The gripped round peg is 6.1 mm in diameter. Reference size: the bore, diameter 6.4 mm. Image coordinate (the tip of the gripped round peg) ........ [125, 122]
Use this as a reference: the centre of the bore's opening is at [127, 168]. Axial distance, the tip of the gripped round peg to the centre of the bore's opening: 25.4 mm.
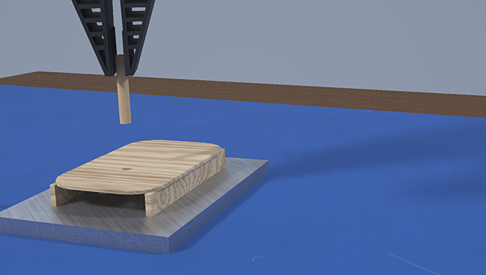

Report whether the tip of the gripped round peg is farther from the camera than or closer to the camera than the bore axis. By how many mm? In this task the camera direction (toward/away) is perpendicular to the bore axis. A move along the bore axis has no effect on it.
Farther, 2.4 mm
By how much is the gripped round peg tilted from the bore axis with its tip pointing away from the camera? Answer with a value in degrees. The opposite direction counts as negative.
-0.7
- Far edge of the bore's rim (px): [127, 166]
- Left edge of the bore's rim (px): [121, 168]
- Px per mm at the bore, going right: 1.8
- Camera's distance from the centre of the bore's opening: 40.2 cm
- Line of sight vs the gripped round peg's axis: 79.2°
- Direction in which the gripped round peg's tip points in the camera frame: [0.04, 0.98, 0.22]
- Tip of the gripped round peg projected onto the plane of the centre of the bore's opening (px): [128, 167]
